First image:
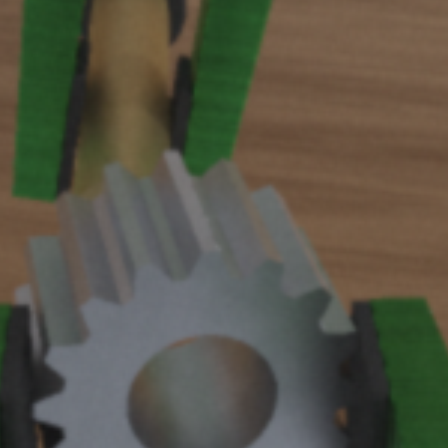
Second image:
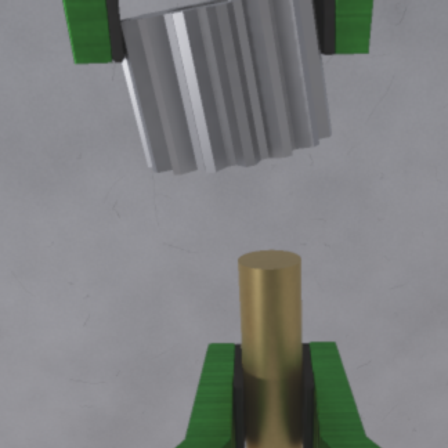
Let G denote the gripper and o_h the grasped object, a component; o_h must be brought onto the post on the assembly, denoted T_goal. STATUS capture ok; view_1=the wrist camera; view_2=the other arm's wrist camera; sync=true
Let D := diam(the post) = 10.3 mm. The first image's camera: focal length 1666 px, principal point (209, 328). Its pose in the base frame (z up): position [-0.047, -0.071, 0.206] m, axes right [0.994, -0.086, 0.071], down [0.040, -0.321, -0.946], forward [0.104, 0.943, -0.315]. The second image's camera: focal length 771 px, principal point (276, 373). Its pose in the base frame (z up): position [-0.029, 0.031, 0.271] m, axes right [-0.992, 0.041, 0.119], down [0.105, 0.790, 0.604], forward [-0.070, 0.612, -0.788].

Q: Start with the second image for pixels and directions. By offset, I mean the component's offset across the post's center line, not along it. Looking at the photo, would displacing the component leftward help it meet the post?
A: No
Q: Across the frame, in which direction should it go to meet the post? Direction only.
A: right
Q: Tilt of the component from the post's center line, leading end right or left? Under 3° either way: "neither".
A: Right
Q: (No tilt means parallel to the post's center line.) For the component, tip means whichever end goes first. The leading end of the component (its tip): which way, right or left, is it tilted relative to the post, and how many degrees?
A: Right, 8.7°
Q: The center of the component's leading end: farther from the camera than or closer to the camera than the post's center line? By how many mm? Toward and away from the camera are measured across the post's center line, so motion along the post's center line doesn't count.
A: Closer, 3.1 mm
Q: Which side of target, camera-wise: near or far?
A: Near.
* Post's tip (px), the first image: (121, 224)
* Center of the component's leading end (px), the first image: (165, 289)
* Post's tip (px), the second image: (269, 259)
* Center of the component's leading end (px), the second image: (240, 147)
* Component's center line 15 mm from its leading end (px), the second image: (219, 37)
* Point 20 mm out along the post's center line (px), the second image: (266, 130)
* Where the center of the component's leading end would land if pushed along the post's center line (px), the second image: (244, 266)
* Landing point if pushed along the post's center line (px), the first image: (164, 203)
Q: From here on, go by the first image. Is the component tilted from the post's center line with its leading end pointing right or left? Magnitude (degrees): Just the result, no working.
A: Left, 8.8°
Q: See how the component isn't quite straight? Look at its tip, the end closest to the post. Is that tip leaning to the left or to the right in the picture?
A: Left
